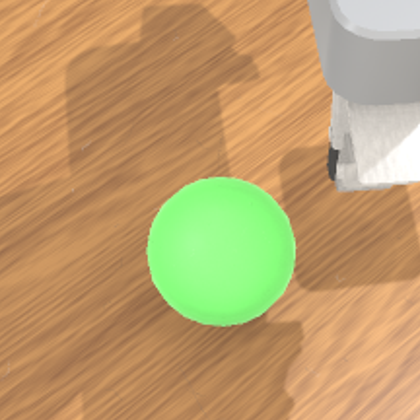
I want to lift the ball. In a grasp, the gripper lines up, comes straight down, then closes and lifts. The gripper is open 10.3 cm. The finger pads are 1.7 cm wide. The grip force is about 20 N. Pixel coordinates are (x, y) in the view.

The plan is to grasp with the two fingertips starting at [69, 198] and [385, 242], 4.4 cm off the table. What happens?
It slips out of the fingers as they lift.
